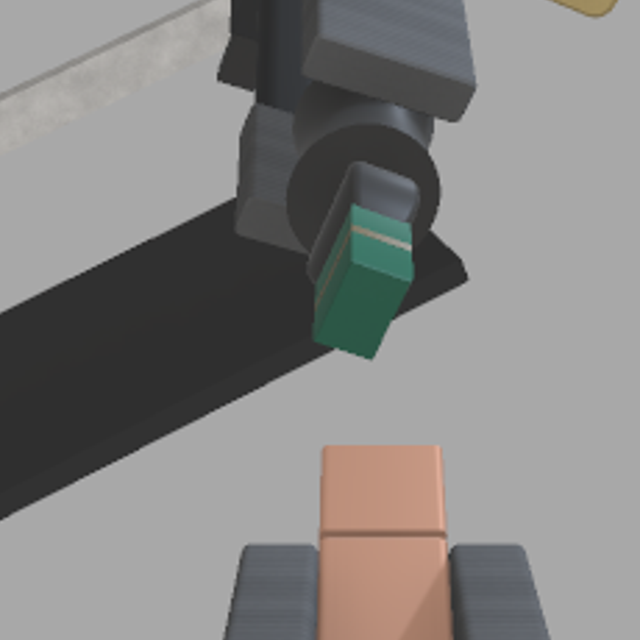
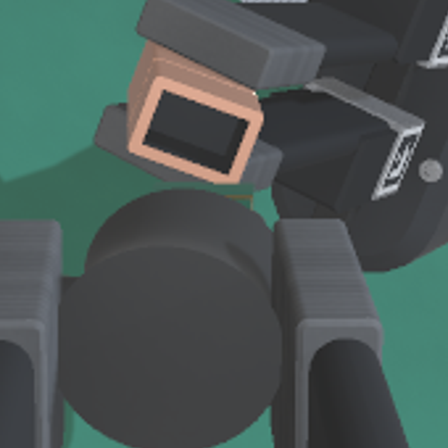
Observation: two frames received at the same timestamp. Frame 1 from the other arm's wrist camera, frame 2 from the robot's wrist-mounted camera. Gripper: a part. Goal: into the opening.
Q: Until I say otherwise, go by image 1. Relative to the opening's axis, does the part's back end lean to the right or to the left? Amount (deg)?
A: 0°

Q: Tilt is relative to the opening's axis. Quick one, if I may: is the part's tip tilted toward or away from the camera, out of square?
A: Toward

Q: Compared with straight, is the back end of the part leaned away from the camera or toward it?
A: Away from the camera

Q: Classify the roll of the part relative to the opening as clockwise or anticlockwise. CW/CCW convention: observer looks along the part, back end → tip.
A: Anticlockwise

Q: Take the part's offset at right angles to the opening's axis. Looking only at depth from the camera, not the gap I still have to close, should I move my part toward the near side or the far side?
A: Toward the far side.

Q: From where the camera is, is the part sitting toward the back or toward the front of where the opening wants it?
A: front
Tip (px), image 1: (362, 312)
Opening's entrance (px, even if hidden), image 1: (381, 503)
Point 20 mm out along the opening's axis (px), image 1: (379, 369)
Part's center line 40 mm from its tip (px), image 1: (363, 154)
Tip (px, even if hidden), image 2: (205, 211)
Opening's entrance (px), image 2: (195, 132)
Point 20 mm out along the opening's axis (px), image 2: (202, 173)
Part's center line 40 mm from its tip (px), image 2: (174, 319)
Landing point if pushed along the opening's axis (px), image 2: (195, 146)
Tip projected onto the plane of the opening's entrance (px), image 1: (362, 499)

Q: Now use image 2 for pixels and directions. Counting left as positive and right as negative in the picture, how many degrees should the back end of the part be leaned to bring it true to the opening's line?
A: -7°

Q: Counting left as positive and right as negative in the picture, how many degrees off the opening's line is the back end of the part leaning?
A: 7°
